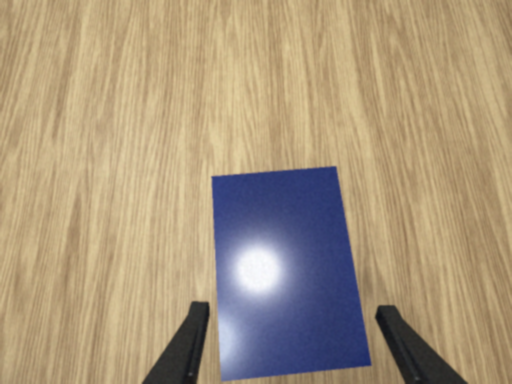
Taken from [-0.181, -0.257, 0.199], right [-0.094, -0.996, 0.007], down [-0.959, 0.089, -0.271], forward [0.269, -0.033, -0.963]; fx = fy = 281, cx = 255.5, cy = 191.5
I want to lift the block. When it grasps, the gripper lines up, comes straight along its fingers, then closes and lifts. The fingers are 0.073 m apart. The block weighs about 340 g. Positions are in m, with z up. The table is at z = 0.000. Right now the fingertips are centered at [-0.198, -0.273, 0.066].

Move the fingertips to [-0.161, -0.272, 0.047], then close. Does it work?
Yes
